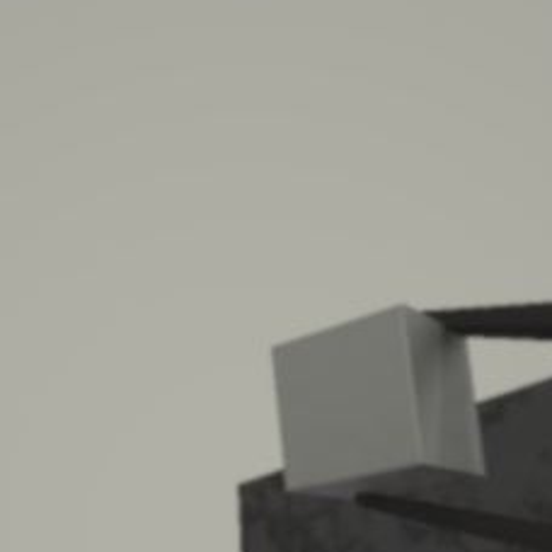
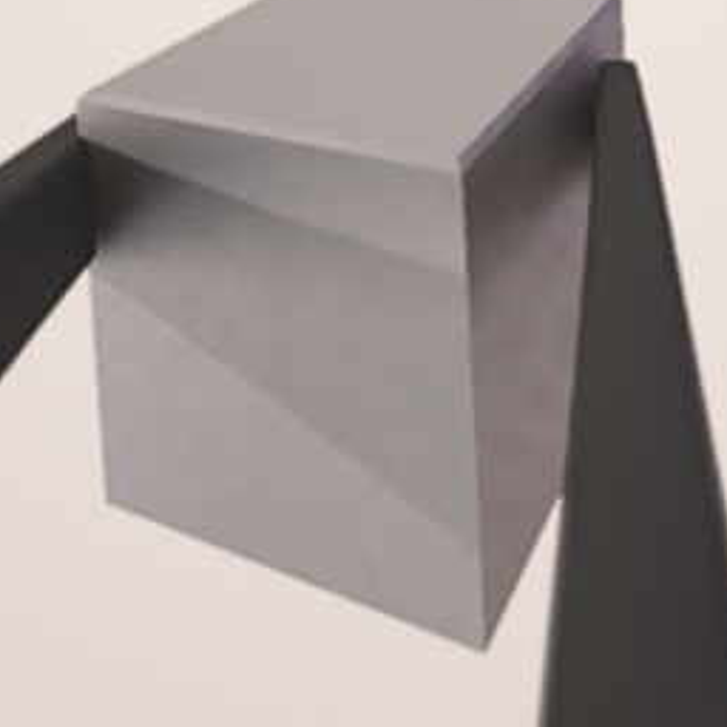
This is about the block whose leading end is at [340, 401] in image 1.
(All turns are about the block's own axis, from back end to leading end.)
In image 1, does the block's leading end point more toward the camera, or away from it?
Toward
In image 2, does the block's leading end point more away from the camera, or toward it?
Away
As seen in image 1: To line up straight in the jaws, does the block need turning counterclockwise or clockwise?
Clockwise
